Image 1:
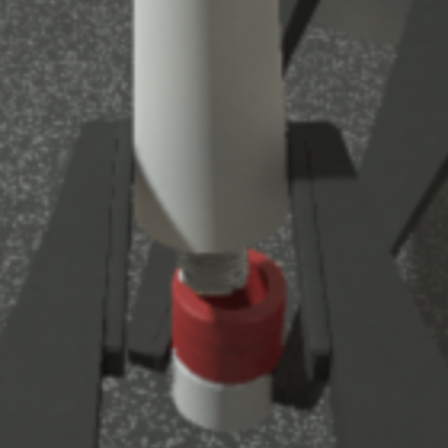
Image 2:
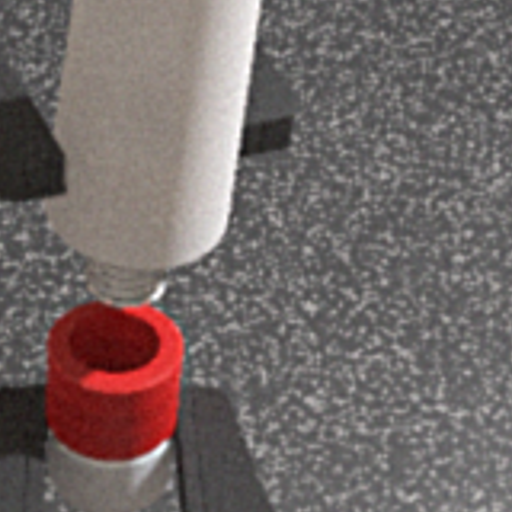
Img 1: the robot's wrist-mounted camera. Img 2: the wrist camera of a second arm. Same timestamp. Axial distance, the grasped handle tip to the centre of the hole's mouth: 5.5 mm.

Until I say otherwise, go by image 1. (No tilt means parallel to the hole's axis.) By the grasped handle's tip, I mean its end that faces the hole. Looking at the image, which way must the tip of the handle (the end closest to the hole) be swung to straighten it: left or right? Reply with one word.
left
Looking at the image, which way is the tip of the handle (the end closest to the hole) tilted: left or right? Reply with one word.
right
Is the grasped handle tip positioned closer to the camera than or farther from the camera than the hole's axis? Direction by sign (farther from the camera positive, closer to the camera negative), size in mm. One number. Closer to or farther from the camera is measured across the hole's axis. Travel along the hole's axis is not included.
-4.3
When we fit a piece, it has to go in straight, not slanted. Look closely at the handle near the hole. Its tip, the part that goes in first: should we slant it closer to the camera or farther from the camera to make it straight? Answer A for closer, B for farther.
B
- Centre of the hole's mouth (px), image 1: x=230, y=282
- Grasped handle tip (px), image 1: x=213, y=274
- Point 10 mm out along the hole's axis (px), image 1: x=232, y=230
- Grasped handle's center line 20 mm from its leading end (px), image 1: x=210, y=154
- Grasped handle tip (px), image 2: x=124, y=281
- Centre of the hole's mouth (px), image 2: x=114, y=341
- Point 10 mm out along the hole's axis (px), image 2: x=117, y=278
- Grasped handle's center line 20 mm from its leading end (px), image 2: x=144, y=147
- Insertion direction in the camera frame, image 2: [0.00, 0.69, 0.72]
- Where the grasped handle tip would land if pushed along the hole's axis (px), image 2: x=122, y=315
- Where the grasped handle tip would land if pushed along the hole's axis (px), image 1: x=212, y=302
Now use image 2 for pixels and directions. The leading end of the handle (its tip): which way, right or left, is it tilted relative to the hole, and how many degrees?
Left, 4°
